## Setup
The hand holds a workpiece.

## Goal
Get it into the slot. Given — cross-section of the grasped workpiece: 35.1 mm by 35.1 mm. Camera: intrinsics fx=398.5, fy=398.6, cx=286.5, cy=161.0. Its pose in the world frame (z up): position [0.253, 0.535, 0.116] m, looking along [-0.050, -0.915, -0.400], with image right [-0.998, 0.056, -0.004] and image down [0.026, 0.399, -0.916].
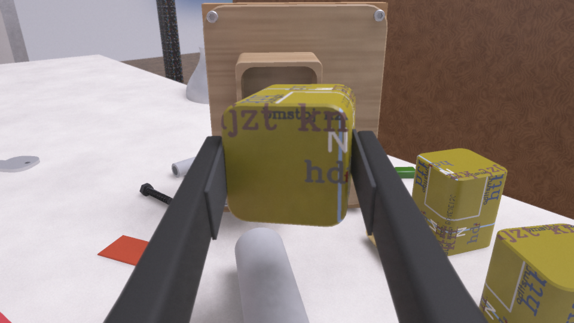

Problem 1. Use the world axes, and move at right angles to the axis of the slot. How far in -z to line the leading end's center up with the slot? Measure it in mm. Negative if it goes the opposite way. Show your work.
Move right ≈ -9.5 mm, along [-0.98, 0.00, 0.22]
Move away from the camera ≈ -0.1 mm, along [-0.22, 0.00, -0.98]
z: -9.5 × 0.22 + -0.1 × -0.98 = -2.0 mm
Answer: 2.0

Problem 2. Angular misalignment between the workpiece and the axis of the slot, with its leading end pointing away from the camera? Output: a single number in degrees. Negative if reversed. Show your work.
Leading end at [308, 130]
30 mm back along its center line: [294, 151]
If it were straight, that would be at [318, 161]
The difference has a component of 13.9 px toward the camera
At about 2.93 px/mm, that's 13.9 / 2.93 = 4.7 mm
Its rear end leans asin(4.7 / 30) = 9° that way, so its leading end points away from the camera
Answer: 9

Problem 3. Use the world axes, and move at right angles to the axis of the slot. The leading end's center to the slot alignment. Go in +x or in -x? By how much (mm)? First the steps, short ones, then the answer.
Move right ≈ -9.5 mm, along [-0.98, 0.00, 0.22]
Move away from the camera ≈ -0.1 mm, along [-0.22, 0.00, -0.98]
x: -9.5 × -0.98 + -0.1 × -0.22 = 9.3 mm
Answer: +x, 9.3 mm

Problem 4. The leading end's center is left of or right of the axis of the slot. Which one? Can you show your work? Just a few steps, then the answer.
Leading end at [308, 130], slot at [279, 104]
Gap along the axis ≈ 44.9 mm
Pushed straight in, it lands at [298, 100]
Its miss has a component of 19.5 px right
Scale that way ≈ 2.06 px/mm
Offset = 19.5 / 2.06 = 9.5 mm
Answer: Right

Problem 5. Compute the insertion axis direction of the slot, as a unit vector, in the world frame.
[0.00, -1.00, 0.00]

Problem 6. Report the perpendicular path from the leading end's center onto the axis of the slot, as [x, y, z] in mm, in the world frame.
[9.3, 0.0, -1.9]

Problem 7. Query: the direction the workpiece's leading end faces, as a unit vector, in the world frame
[-0.25, -0.96, -0.11]

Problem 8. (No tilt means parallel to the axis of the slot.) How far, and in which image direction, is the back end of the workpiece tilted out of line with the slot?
13° to the left
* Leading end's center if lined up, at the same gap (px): [284, 135]
